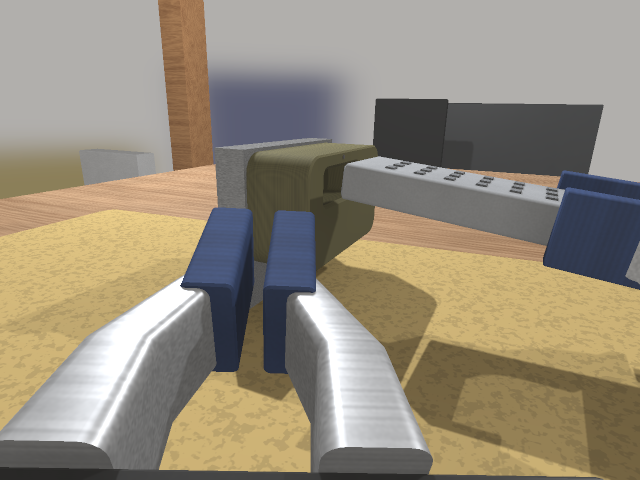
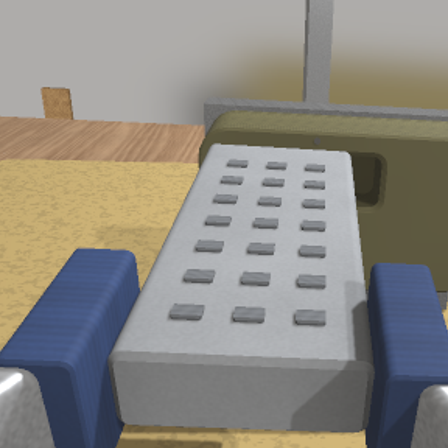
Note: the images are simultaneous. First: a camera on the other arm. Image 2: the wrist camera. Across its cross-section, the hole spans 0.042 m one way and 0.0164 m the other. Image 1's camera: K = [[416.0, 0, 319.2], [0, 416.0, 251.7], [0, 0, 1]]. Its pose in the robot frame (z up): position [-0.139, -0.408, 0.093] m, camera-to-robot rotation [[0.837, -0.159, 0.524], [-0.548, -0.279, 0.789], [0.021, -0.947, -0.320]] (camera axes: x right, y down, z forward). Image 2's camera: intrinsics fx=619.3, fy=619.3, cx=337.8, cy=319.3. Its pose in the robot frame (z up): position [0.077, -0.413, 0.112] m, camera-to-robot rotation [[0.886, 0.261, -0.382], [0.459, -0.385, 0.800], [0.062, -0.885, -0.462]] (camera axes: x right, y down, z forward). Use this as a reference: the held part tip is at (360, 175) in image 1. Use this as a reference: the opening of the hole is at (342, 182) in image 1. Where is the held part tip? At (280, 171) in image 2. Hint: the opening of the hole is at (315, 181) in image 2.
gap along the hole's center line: 13.1 mm
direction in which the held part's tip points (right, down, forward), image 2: [-0.02, -0.55, 0.84]
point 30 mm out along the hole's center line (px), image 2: (319, 210)
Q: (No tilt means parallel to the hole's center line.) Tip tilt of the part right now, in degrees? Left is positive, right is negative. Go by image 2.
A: -3°
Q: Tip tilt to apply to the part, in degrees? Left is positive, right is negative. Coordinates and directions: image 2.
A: +3°
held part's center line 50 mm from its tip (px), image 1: (472, 198)
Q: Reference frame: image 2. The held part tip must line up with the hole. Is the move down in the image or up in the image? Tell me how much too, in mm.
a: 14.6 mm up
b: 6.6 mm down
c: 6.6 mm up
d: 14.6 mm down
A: b
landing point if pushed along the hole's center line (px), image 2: (280, 161)
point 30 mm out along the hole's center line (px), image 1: (401, 188)
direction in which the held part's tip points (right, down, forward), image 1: [-0.88, -0.26, 0.40]
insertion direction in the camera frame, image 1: [-0.90, -0.15, 0.40]
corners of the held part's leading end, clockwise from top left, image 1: (344, 165), (377, 158), (373, 183), (340, 196)
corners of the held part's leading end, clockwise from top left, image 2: (213, 146), (347, 154), (344, 196), (215, 189)
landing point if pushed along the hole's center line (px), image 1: (333, 173)
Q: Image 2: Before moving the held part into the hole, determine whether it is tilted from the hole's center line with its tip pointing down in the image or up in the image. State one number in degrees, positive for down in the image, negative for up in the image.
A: -6
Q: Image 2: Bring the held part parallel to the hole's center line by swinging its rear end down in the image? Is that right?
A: no
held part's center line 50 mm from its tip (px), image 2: (267, 249)
